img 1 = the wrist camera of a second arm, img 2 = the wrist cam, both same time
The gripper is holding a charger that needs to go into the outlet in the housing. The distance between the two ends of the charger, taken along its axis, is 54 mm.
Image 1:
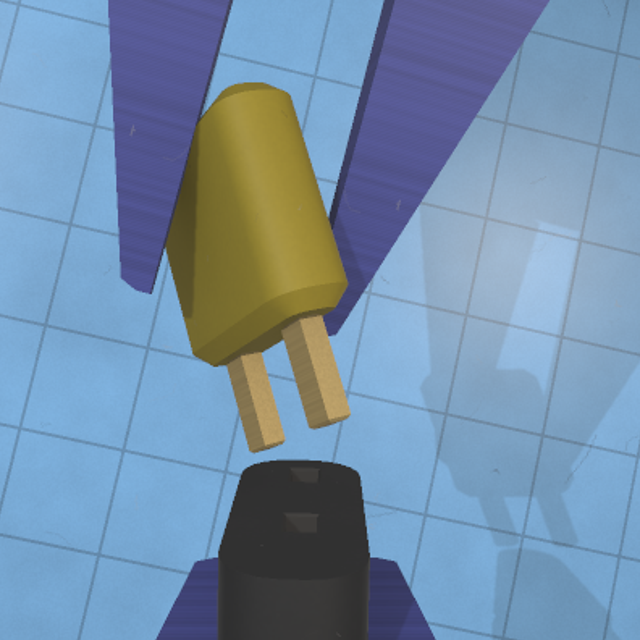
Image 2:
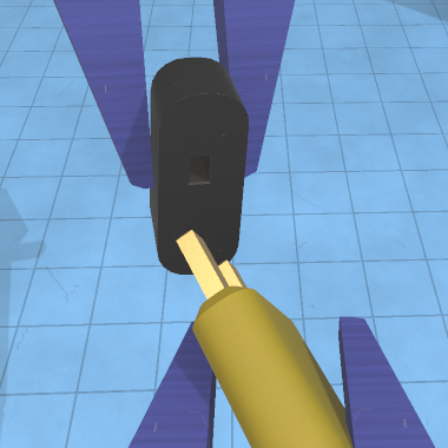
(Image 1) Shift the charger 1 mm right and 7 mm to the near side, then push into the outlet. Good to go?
Not yet. Tilt the charger's back end 17° right and 18° to the near side, pivoting on its tip. Twist it 32° clockwise, as seen from its back end. Then make that move, and push it straight in.

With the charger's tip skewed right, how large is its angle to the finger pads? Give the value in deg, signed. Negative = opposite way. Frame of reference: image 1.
29

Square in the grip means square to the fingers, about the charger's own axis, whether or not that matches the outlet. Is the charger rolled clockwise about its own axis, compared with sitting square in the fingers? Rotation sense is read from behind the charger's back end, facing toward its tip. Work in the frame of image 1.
No

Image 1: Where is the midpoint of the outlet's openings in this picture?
(302, 496)

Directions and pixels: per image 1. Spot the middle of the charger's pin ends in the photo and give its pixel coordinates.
(297, 437)

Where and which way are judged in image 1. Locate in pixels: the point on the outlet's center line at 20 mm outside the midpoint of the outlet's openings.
(305, 367)

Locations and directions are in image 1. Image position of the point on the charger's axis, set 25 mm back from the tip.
(256, 289)

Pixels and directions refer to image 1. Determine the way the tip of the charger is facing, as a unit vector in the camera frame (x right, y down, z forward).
[0.27, 0.93, -0.23]

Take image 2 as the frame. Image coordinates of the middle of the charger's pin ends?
(207, 253)

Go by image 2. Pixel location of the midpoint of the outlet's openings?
(198, 210)

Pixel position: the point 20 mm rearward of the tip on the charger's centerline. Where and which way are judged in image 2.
(249, 329)

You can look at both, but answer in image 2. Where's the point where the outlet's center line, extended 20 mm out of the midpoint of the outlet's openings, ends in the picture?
(213, 269)

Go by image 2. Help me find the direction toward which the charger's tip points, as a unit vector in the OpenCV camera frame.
[-0.49, -0.66, 0.56]

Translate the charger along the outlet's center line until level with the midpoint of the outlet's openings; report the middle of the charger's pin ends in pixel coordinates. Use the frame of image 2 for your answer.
(201, 232)

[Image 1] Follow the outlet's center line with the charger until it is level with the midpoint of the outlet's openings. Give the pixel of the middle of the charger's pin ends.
(296, 483)

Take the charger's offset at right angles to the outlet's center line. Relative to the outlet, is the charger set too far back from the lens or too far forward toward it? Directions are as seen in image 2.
Too far back from the lens, 7 mm.
